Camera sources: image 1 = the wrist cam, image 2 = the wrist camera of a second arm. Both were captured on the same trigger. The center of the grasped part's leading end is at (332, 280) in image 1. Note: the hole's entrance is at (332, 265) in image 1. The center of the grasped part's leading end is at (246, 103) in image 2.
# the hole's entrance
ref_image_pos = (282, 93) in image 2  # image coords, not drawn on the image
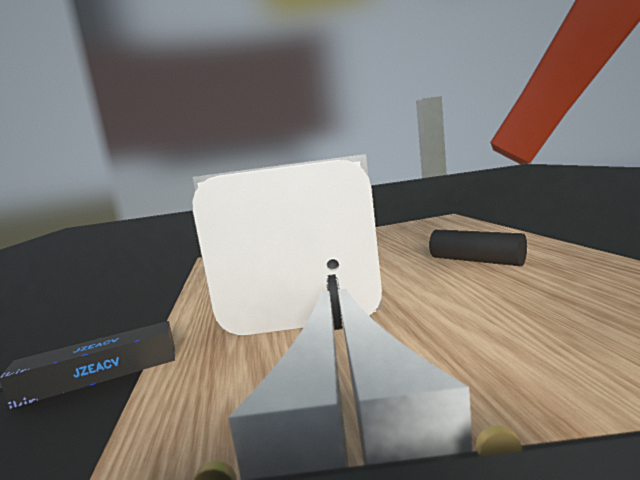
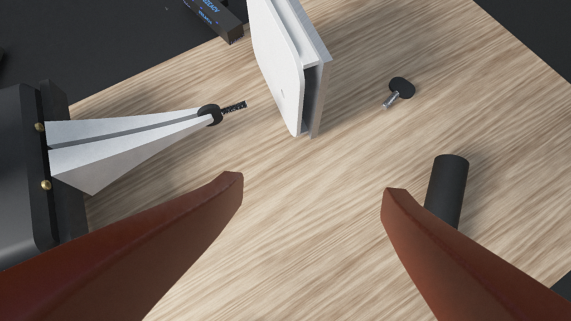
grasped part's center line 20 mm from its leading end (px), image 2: (214, 114)
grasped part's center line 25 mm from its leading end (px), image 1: (335, 305)
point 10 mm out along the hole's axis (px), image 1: (334, 271)
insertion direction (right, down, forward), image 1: [-0.03, -0.19, 0.98]

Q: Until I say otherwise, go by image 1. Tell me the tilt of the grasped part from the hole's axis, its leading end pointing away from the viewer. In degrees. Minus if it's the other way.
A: 0
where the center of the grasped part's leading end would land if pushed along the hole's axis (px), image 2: (281, 91)

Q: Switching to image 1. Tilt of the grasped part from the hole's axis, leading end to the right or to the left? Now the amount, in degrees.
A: 0°
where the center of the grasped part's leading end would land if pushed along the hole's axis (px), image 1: (329, 264)

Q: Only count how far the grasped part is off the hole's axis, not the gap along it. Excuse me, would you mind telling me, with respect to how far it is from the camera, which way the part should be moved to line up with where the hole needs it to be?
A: Farther from the camera

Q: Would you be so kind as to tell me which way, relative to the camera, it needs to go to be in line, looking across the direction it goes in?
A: Away from the camera
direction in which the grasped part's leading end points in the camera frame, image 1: [-0.02, -0.20, 0.98]
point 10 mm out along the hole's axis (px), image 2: (267, 99)

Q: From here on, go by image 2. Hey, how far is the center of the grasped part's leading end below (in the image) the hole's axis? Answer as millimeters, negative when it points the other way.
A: -1.5

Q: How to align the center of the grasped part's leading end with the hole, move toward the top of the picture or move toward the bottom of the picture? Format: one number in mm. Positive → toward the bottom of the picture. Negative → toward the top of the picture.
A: 1.5
